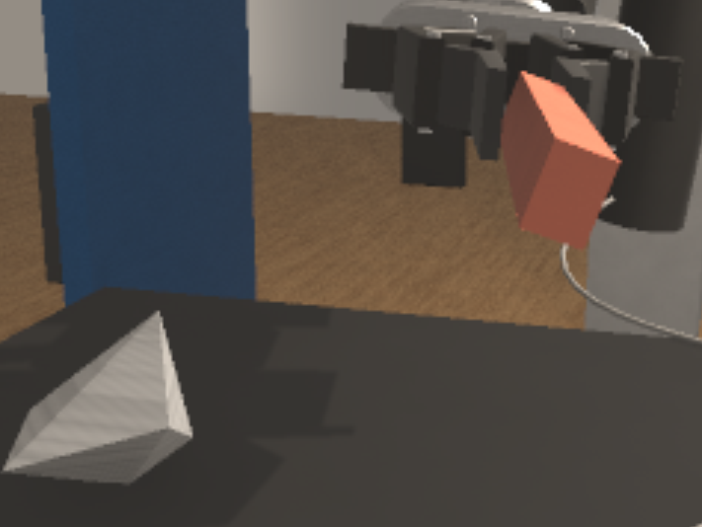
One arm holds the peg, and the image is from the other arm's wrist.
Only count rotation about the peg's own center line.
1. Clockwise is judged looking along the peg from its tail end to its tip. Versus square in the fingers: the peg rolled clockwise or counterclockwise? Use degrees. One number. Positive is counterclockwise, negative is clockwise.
15
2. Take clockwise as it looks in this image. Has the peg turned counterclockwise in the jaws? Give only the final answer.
No
